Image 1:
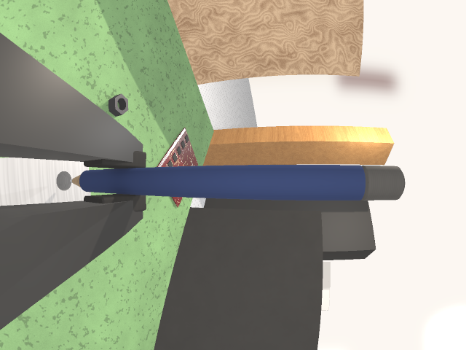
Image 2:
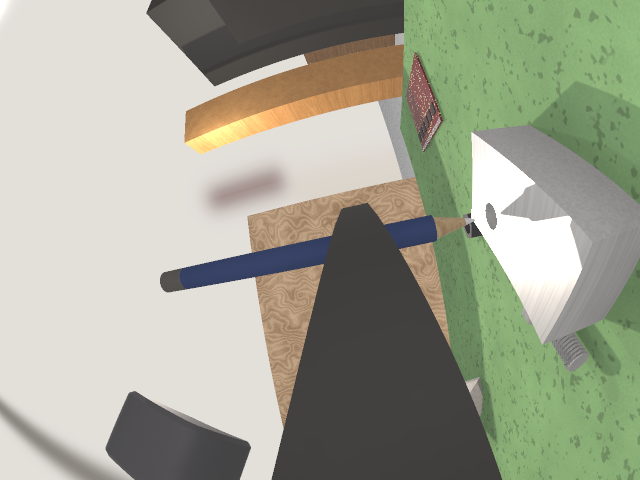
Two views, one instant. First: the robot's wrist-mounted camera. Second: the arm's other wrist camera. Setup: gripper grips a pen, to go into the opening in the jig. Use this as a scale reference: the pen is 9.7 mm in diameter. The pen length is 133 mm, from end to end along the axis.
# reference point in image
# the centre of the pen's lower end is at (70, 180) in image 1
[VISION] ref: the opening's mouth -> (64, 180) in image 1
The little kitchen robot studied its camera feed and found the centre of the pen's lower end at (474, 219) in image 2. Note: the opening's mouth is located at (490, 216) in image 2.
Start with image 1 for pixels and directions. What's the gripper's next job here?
It's lined up and straight, so push it straight in.
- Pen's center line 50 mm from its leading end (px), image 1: (140, 181)
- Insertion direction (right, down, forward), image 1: [-0.96, 0.00, 0.27]
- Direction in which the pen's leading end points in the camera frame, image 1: [-0.96, -0.01, 0.27]
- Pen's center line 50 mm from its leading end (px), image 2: (343, 246)
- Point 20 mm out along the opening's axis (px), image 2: (442, 226)
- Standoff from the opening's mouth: 7 mm
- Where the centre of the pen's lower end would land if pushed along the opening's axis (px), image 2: (490, 216)
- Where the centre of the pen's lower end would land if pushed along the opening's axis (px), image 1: (64, 180)
